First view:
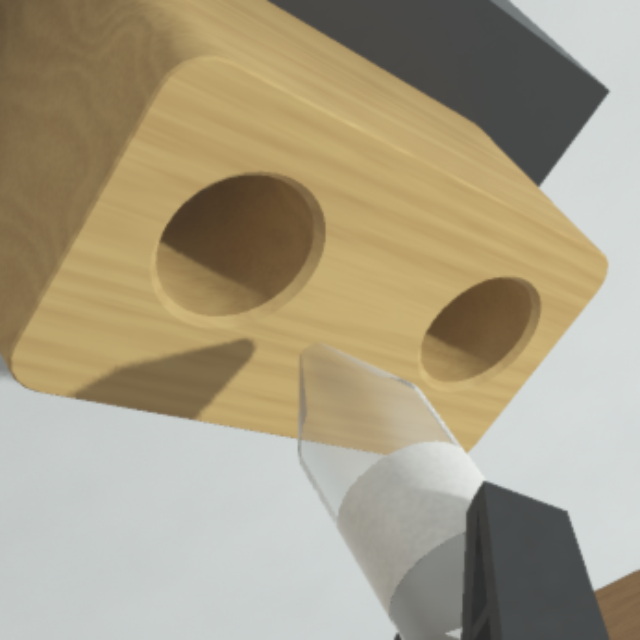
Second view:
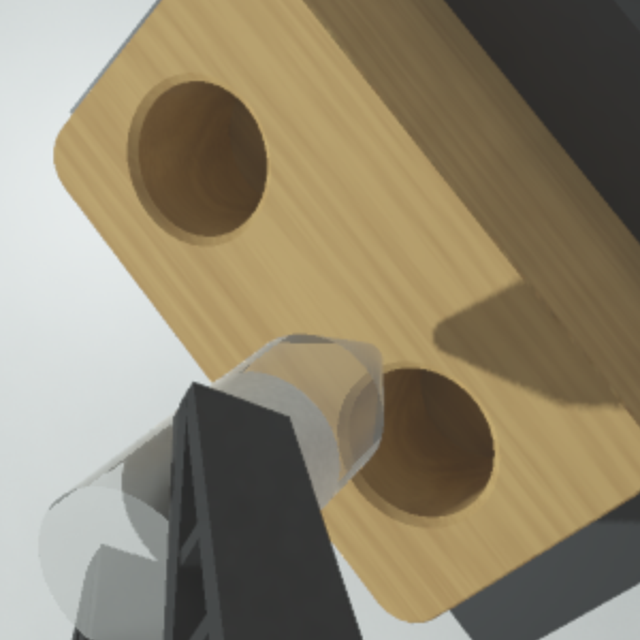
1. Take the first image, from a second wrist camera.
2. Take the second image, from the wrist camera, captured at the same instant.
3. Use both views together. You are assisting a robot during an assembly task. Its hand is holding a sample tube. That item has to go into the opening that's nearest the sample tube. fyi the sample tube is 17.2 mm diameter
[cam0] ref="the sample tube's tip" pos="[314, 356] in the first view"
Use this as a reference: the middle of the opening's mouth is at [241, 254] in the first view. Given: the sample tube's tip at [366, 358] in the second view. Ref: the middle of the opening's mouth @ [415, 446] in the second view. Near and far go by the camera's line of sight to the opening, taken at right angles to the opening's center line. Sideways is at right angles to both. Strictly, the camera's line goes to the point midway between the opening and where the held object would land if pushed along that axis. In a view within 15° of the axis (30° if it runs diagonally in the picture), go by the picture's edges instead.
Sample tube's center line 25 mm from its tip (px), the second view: [272, 441]
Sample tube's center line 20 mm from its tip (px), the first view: [380, 458]
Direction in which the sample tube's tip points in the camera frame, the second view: [0.47, -0.38, 0.79]
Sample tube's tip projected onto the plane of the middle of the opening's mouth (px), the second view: [393, 342]
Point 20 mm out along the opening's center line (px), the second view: [344, 503]
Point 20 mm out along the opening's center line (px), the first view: [317, 358]
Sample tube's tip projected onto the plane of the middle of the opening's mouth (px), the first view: [288, 319]
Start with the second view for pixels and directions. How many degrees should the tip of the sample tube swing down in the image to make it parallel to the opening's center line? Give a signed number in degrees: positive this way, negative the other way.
+5.2
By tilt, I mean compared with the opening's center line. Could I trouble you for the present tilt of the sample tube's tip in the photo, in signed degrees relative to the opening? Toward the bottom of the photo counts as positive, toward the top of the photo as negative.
-5.2°
